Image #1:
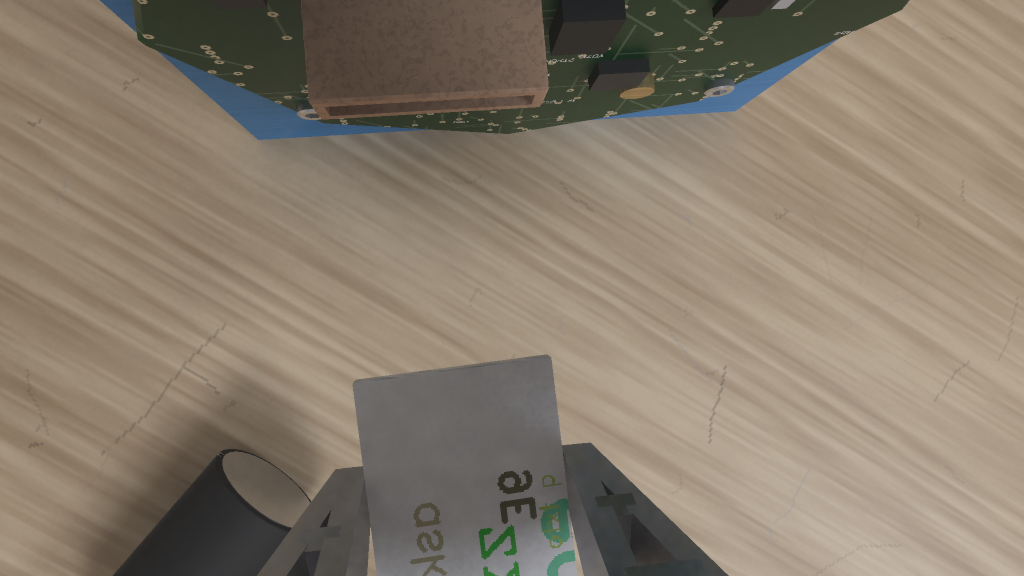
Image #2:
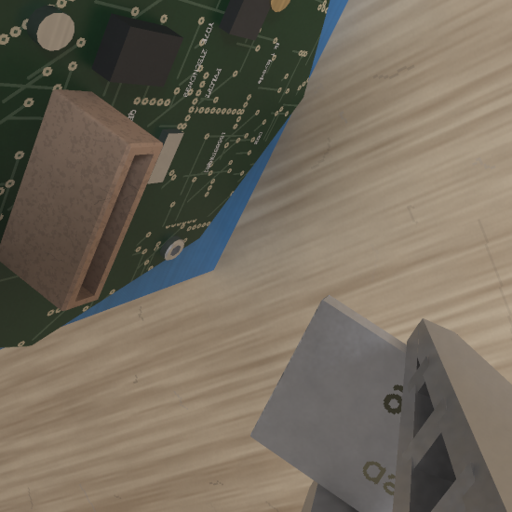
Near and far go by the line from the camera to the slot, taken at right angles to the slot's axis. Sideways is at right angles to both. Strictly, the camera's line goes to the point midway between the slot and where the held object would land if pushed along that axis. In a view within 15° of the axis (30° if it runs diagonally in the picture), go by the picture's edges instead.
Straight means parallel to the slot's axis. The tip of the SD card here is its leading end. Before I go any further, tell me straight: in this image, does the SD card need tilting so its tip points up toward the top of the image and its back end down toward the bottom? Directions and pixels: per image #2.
Yes

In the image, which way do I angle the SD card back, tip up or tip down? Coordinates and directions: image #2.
Tip up

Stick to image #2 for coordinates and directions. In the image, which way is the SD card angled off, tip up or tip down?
Tip down
